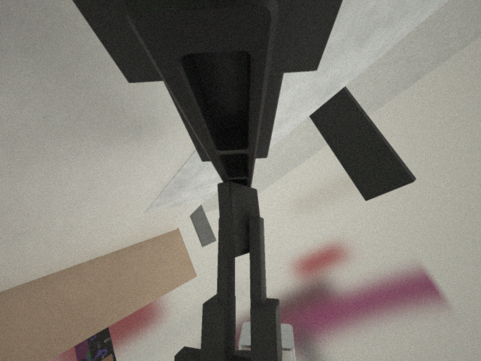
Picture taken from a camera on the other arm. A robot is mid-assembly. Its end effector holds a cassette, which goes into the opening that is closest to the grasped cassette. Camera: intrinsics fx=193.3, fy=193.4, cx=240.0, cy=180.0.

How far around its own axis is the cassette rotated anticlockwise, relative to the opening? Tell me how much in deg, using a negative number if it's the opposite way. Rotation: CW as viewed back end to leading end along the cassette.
28

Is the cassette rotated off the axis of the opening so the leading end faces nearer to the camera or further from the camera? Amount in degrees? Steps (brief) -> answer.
If it were straight, the cassette would be seen about 80° from end-on
It's seen about 78° from end-on
Its back end leans 80 - 78 = 2° nearer to the camera, so its leading end points further from the camera
Answer: 2 degrees further

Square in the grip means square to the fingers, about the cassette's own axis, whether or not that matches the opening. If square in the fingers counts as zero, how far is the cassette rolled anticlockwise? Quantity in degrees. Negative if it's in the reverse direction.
13

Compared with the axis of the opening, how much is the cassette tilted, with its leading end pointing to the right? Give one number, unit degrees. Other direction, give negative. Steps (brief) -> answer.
Leading end at [239, 186]
50 mm back along its center line: [243, 236]
If it were straight, that would be at [241, 236]
The difference has a component of 2.0 px to the right
At about 1.02 px/mm, that's 2.0 / 1.02 = 2.0 mm
Its back end leans asin(2.0 / 50) = 2° that way, so its leading end points to the left
Answer: -2

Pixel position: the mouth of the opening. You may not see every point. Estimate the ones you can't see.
[239, 185]

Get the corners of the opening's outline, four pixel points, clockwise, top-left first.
[228, 180], [247, 178], [246, 189], [233, 190]

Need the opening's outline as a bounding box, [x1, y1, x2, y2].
[228, 178, 247, 190]

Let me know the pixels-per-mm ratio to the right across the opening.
1.0

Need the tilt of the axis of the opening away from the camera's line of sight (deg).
80

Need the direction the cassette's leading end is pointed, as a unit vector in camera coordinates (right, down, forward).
[-0.09, -0.97, 0.24]

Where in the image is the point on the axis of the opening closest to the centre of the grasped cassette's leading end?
[239, 186]

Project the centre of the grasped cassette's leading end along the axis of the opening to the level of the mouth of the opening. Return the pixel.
[239, 185]
